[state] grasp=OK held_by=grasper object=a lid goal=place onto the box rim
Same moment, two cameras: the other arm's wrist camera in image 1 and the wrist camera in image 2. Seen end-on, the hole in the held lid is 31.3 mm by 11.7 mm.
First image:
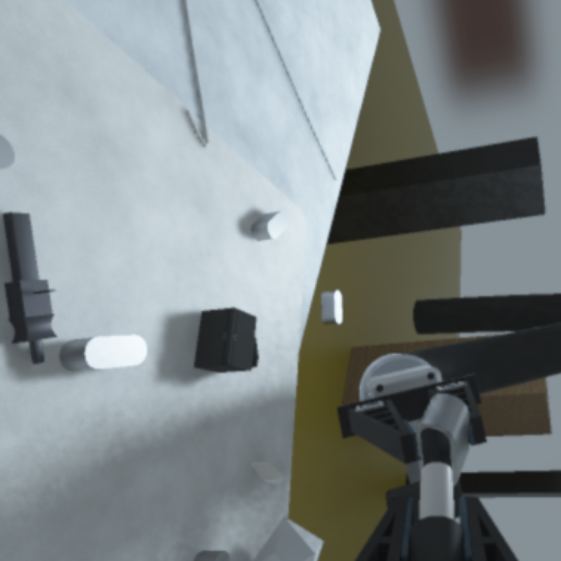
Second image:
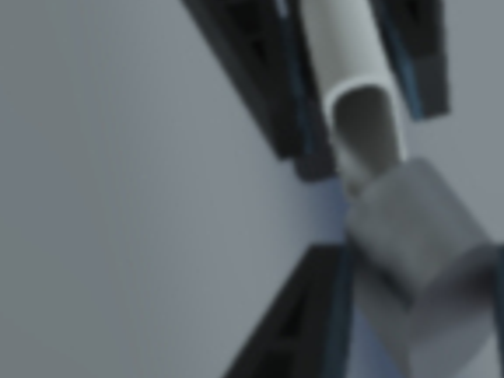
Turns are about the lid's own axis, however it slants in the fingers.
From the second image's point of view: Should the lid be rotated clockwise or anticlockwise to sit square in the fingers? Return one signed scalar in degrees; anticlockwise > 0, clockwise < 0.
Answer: -1
